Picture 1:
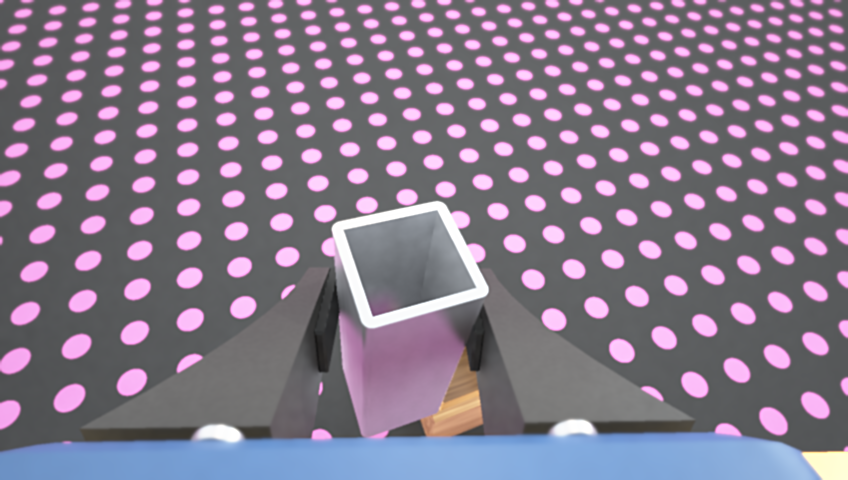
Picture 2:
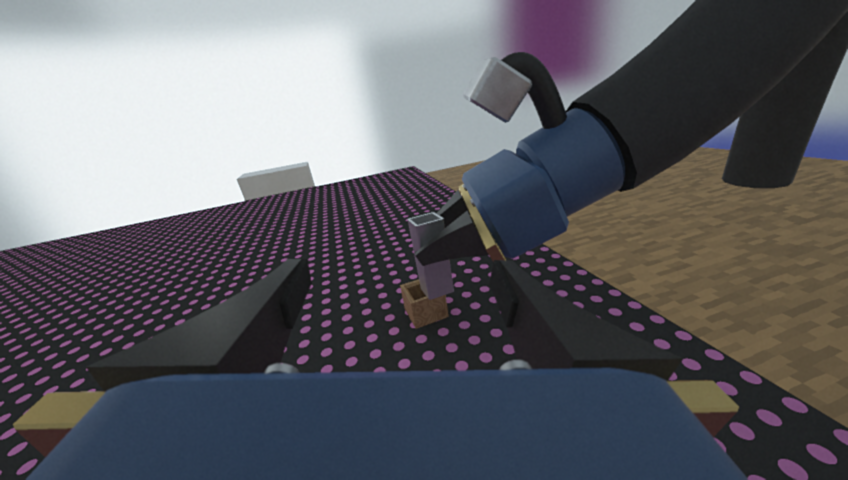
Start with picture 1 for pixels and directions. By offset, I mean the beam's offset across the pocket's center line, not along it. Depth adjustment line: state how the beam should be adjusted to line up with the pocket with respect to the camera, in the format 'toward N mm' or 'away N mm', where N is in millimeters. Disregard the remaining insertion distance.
away 16.2 mm
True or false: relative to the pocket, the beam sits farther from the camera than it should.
False
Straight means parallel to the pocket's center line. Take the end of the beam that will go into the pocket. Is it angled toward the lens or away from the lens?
Toward the lens
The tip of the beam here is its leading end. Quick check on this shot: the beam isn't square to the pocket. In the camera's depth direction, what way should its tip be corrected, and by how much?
Away from the camera, 2°
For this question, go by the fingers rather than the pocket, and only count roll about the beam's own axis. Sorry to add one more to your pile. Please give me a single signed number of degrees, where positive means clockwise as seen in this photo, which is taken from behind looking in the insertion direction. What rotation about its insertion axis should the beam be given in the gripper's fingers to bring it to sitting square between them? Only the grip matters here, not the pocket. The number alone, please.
19
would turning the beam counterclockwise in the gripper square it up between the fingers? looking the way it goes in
no
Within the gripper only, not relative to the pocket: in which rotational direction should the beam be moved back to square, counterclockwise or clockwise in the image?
Clockwise
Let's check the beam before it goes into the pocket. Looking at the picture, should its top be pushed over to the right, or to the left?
Left
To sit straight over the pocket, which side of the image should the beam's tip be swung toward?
Right
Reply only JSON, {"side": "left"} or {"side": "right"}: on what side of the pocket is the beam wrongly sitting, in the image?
{"side": "left"}
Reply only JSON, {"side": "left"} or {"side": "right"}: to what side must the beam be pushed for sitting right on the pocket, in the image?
{"side": "right"}
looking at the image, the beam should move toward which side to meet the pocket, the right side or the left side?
the right side
